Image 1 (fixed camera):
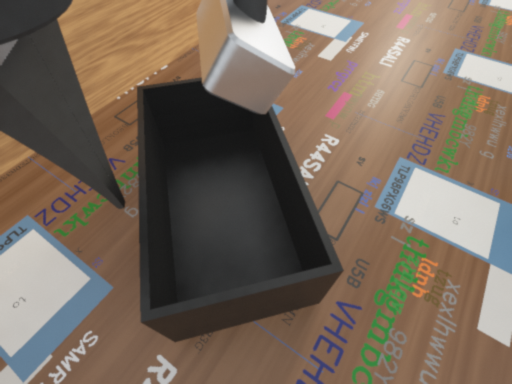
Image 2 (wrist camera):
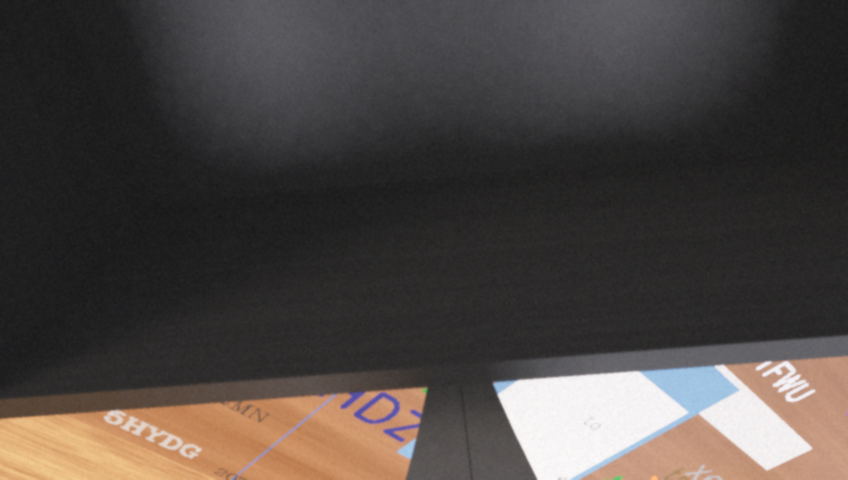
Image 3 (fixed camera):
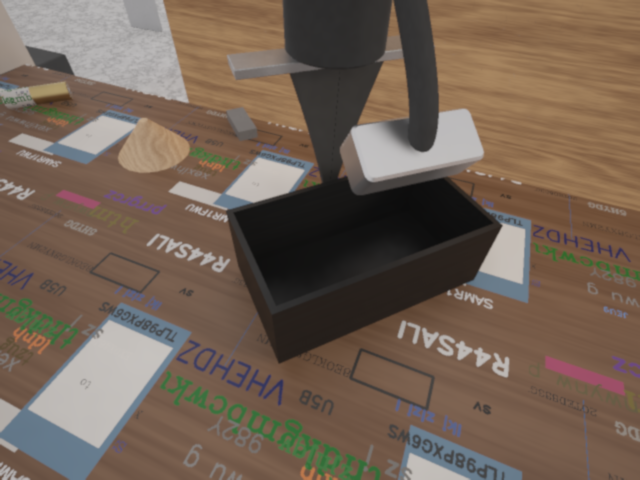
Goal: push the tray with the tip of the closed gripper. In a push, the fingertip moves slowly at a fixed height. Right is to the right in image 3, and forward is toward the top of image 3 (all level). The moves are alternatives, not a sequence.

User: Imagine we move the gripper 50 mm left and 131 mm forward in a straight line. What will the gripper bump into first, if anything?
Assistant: Nothing

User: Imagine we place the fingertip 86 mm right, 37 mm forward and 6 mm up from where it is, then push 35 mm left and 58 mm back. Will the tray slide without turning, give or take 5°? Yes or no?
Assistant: No

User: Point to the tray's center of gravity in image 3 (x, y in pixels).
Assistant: (357, 253)

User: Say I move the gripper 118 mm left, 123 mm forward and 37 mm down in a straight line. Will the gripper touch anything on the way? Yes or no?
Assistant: Yes

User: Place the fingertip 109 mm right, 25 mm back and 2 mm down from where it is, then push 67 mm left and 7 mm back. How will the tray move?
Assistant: It slides, and turns counterclockwise by about 15° (seen from above).

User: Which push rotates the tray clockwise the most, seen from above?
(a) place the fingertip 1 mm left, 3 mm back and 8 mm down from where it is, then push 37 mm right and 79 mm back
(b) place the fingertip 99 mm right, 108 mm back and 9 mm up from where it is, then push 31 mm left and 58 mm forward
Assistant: (a)
